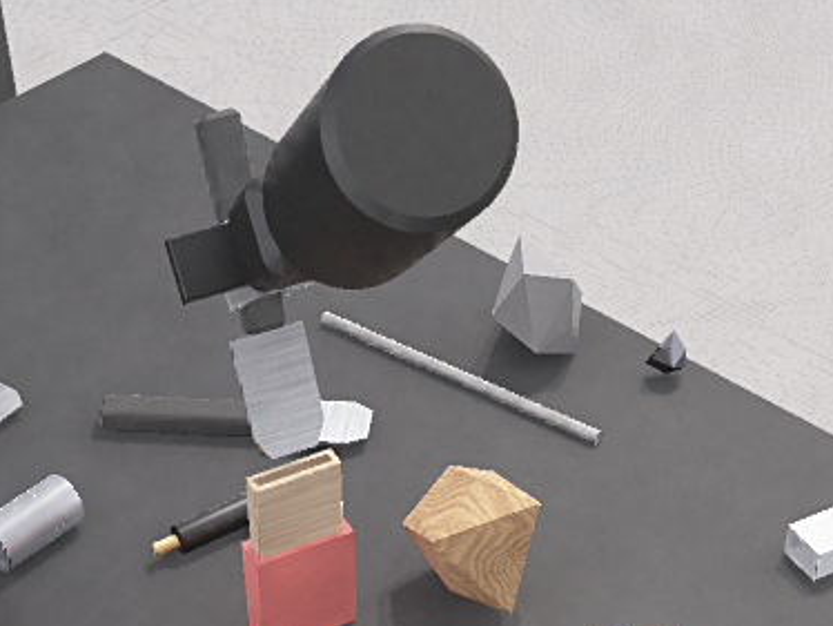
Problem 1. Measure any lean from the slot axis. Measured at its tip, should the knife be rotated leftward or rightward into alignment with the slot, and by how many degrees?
Leftward, 9°
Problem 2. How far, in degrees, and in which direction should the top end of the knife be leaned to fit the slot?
9° to the right
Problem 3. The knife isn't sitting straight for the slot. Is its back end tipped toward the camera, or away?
Away
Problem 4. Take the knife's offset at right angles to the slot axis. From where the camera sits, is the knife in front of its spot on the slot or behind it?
behind
